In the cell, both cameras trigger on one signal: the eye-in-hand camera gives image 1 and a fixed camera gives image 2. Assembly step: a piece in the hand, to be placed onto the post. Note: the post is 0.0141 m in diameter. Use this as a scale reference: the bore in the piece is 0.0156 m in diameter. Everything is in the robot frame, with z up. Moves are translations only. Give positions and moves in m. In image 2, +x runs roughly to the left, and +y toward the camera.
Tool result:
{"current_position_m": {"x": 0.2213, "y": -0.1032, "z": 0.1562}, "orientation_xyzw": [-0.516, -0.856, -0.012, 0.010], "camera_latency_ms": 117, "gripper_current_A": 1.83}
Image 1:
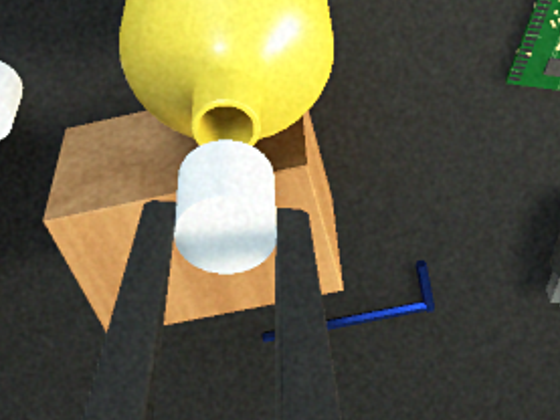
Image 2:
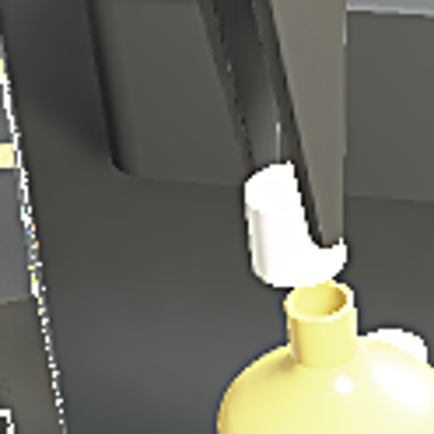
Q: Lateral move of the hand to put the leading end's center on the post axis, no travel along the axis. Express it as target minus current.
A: {"x": -0.0030, "y": -0.0020, "z": 0.0000}
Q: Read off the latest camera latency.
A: 117 ms
